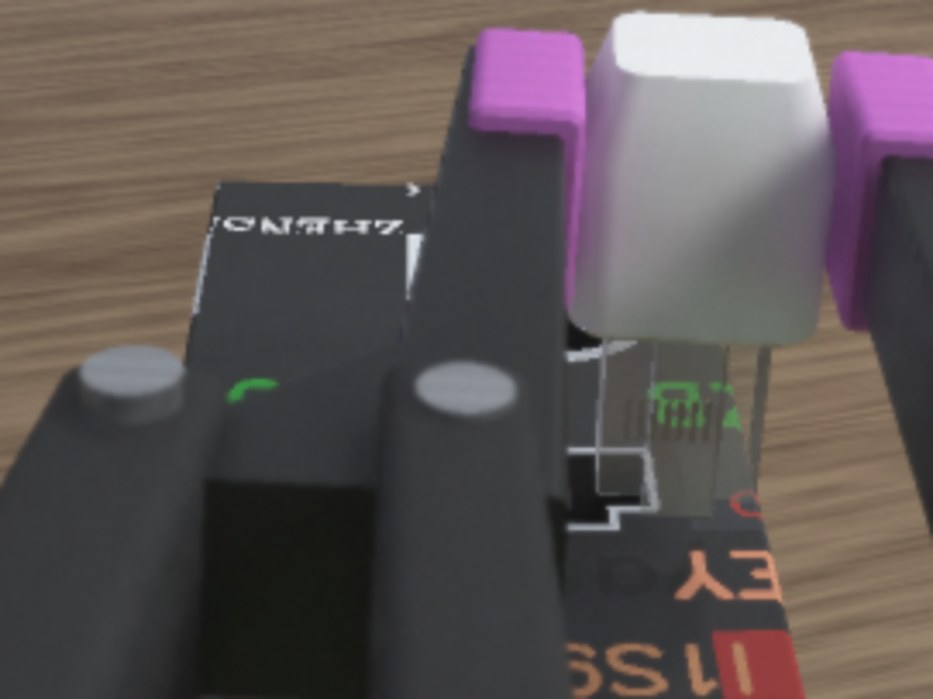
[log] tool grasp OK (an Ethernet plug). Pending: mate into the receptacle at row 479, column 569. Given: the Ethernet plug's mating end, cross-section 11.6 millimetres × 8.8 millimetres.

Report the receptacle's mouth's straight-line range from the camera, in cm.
17.5 cm
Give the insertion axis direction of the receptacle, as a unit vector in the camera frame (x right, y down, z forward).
[-0.07, 0.93, 0.35]
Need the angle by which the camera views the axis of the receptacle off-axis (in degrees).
55
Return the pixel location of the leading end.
(673, 472)
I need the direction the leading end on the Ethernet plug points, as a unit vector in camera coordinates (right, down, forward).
[-0.07, 0.93, 0.35]
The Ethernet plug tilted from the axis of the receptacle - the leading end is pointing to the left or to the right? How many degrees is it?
0°
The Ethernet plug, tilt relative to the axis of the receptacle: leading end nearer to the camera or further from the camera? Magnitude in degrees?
0°
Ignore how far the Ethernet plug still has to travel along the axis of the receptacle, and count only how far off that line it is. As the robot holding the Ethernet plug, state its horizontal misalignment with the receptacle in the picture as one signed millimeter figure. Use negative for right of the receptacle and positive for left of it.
-7.8 mm
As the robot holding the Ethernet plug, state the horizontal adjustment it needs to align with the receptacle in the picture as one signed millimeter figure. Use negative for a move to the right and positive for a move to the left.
+7.8 mm
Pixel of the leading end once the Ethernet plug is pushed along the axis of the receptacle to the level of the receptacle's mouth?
(667, 545)
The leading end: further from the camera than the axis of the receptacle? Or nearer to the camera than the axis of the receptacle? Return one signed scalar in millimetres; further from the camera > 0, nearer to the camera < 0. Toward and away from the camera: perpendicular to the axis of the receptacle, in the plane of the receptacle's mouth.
-7.3
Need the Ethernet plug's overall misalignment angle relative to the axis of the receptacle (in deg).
0
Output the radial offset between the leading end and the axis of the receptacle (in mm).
10.7
